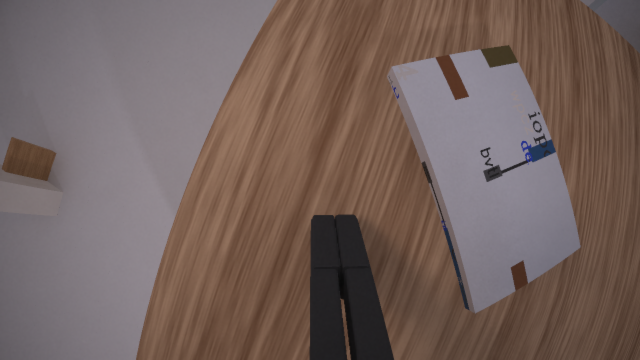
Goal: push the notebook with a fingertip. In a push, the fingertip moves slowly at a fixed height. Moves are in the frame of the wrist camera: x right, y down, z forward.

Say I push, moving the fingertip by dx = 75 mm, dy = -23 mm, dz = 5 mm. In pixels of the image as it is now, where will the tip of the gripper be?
[473, 181]

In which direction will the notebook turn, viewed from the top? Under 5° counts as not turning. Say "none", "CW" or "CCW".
none
